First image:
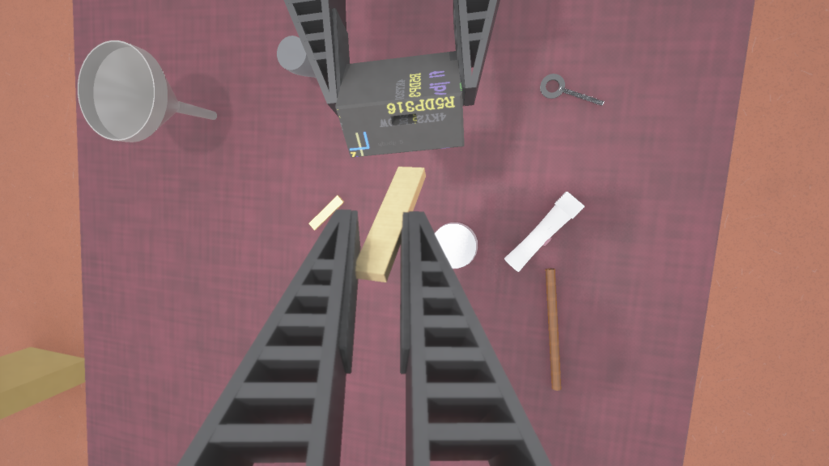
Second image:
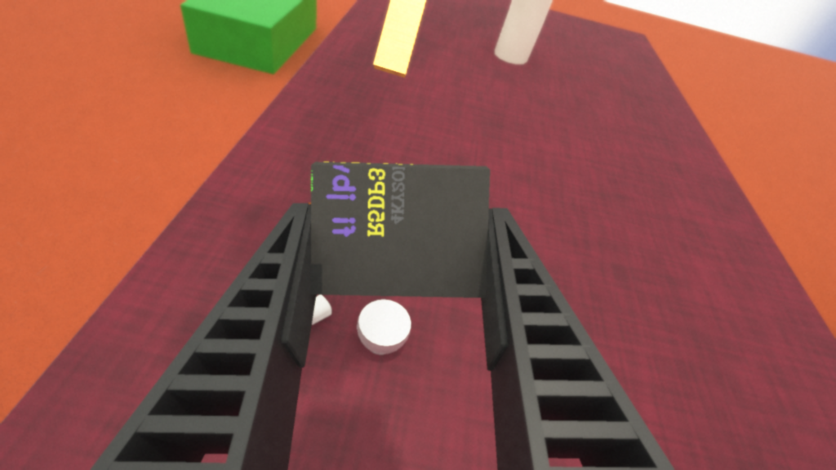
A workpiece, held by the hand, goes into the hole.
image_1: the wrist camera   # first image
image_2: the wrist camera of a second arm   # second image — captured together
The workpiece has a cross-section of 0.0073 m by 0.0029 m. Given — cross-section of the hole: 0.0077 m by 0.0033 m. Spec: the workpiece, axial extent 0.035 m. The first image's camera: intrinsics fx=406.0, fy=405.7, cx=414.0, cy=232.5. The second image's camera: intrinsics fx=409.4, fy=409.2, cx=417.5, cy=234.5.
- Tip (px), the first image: [412, 171]
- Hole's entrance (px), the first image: [404, 119]
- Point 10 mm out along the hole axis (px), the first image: [403, 138]
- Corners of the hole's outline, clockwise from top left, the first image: [390, 116], [416, 113], [417, 123], [392, 125]
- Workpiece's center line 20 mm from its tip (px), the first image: [390, 225]
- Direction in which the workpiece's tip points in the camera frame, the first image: [0.26, -0.73, 0.63]
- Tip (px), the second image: [389, 71]
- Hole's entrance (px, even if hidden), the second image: [397, 166]
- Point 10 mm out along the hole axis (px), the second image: [398, 120]
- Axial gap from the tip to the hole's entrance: 21.5 mm
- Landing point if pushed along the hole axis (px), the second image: [387, 166]
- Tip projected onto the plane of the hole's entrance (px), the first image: [413, 126]
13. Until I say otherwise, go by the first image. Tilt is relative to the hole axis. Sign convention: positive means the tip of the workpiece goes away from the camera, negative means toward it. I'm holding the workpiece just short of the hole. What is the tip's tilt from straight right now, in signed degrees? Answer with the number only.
-3
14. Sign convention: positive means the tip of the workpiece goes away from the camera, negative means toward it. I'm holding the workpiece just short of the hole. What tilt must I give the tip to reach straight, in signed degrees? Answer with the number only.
3
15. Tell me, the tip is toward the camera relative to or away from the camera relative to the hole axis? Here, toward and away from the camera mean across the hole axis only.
Away
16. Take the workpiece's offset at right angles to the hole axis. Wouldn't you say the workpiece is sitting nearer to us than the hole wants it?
No
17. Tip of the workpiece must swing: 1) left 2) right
1
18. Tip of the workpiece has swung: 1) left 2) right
2
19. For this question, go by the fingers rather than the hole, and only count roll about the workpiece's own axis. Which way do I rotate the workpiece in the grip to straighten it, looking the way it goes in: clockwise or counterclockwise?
clockwise
